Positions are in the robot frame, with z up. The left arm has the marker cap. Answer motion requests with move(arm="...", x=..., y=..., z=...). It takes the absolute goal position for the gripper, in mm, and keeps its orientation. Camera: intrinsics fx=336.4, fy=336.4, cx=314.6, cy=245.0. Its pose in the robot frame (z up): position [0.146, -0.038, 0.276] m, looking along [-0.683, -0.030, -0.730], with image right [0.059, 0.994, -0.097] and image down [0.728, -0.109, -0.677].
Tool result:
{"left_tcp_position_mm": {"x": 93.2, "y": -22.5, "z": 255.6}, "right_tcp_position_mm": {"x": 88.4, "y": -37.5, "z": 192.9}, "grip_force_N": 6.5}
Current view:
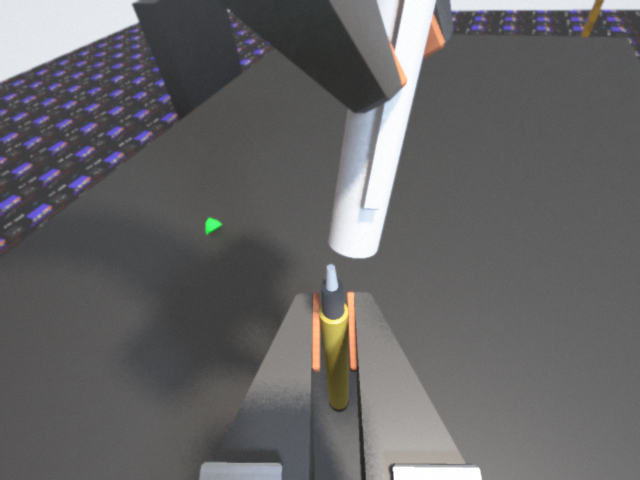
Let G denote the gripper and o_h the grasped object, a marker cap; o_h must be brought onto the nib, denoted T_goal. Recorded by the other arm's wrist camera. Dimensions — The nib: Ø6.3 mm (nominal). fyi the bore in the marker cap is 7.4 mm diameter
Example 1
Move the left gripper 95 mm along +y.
move(arm="left", x=93.2, y=72.5, z=255.6)
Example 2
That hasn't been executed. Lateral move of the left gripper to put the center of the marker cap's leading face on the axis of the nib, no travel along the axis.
move(arm="left", x=87.4, y=-26.8, z=255.7)
